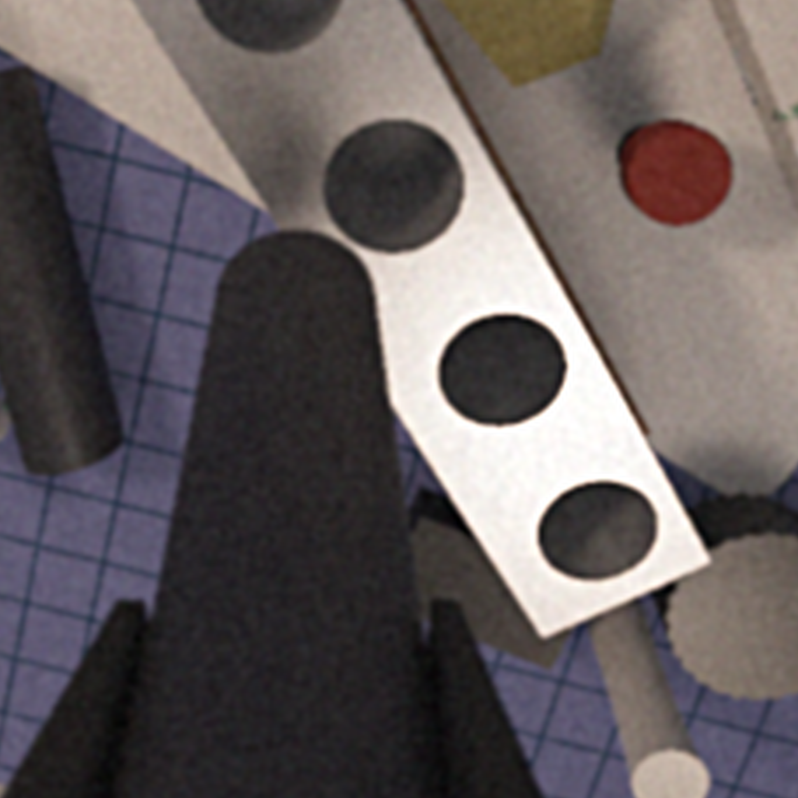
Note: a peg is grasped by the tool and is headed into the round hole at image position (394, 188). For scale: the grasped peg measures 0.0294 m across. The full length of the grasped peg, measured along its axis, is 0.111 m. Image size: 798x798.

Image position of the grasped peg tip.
(296, 302)

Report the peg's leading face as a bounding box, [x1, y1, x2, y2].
[215, 228, 377, 372]

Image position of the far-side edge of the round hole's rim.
(394, 255)

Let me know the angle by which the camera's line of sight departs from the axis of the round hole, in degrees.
18°

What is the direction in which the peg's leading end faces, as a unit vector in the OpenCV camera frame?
[-0.04, -0.38, 0.93]

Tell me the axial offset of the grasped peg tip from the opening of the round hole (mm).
29 mm

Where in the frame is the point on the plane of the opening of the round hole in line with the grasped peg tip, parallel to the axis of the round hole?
(302, 244)

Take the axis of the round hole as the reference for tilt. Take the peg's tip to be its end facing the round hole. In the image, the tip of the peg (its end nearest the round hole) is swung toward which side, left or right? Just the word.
left

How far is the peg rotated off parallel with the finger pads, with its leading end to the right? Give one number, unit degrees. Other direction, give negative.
-2

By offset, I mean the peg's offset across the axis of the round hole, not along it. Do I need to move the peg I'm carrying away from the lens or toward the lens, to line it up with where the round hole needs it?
I need to move it toward the lens.

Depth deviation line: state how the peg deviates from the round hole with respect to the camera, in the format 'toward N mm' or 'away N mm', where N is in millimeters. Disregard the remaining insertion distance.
away 12 mm

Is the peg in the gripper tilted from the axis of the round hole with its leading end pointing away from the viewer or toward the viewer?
toward
